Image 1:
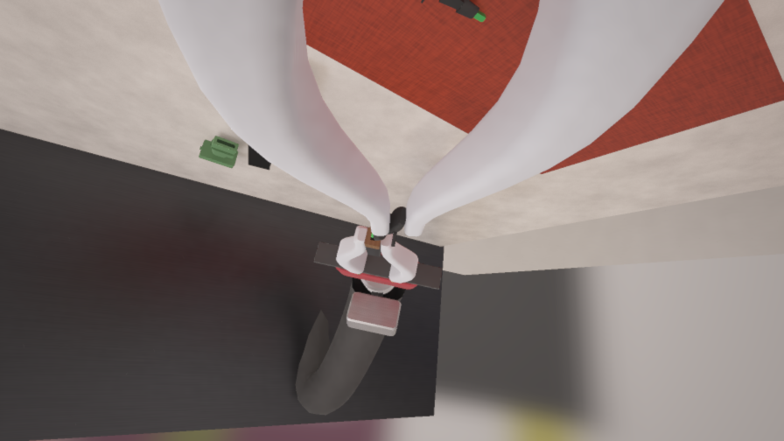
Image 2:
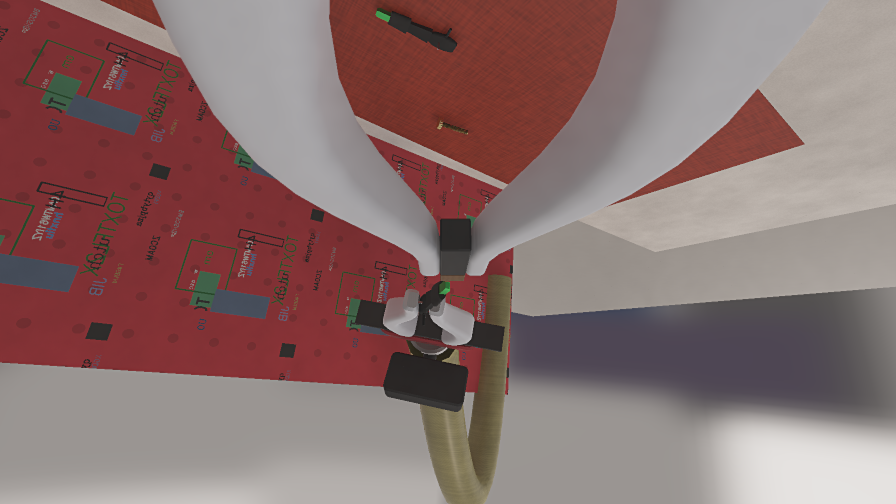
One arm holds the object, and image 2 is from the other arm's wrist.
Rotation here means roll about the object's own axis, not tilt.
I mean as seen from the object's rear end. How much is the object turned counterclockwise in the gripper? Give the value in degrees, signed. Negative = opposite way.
-9
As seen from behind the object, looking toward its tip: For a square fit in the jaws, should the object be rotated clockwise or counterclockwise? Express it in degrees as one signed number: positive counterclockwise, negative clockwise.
9
